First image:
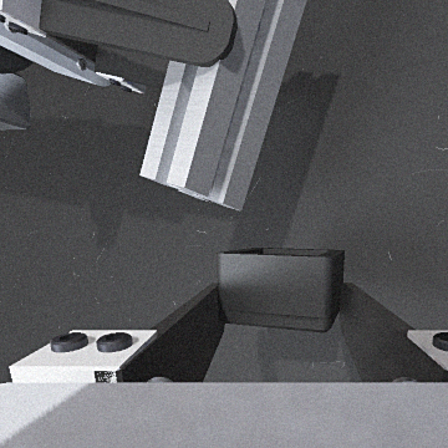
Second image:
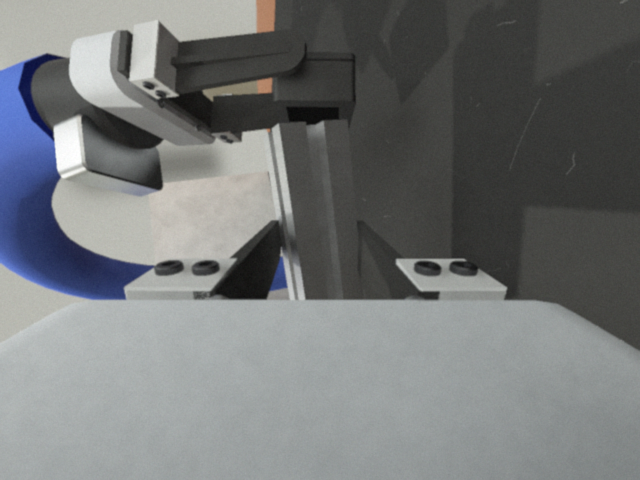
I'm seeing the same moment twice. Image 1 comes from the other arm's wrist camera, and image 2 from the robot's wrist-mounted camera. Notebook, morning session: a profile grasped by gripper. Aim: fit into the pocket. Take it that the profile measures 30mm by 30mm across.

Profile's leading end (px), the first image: (192, 193)
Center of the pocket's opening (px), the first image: (286, 251)
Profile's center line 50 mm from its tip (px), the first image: (227, 68)
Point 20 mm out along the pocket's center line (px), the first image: (287, 201)
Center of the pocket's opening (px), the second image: (314, 120)
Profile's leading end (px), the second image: (302, 128)
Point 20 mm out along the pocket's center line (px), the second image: (314, 153)
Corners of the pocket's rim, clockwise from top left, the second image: (285, 106), (343, 106), (338, 132), (291, 131)
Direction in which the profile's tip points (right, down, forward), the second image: [-0.12, -0.96, -0.25]
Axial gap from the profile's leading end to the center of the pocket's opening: 22.7 mm
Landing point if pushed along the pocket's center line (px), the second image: (302, 78)
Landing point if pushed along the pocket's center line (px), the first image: (194, 249)

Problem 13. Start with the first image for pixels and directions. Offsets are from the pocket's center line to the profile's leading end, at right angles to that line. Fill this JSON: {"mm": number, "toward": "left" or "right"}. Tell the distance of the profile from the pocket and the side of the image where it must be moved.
{"mm": 38.4, "toward": "right"}

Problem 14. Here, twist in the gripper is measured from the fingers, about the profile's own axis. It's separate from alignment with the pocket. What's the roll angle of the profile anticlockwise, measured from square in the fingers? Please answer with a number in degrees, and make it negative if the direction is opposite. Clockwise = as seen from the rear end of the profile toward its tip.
-23

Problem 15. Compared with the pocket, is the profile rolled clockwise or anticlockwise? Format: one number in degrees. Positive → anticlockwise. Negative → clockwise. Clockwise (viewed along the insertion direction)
-22

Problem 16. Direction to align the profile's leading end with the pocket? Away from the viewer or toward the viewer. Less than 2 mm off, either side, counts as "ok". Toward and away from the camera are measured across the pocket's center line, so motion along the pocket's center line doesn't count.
Toward

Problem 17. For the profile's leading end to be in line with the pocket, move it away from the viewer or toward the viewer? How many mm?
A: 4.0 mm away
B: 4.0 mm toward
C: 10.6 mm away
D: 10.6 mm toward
D
